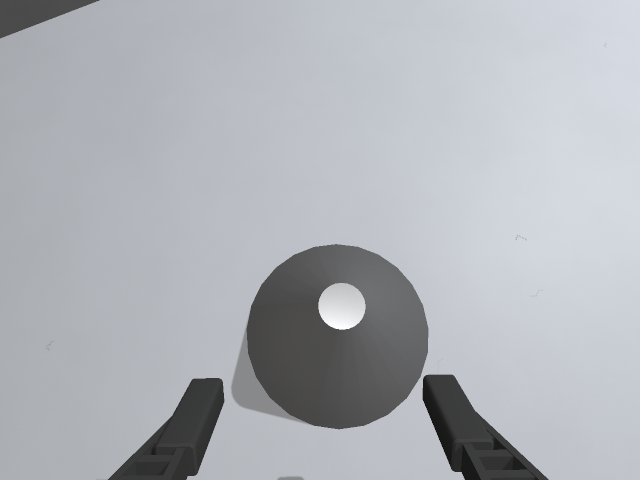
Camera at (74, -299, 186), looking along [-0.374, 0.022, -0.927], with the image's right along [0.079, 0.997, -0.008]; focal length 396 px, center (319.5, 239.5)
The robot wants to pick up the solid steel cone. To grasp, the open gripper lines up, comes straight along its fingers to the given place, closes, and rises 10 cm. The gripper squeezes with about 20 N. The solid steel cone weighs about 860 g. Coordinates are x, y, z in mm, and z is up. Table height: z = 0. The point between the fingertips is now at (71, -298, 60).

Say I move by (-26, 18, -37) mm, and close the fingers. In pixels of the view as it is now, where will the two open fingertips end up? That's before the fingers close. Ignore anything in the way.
(289, 320) and (432, 318)

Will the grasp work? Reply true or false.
false
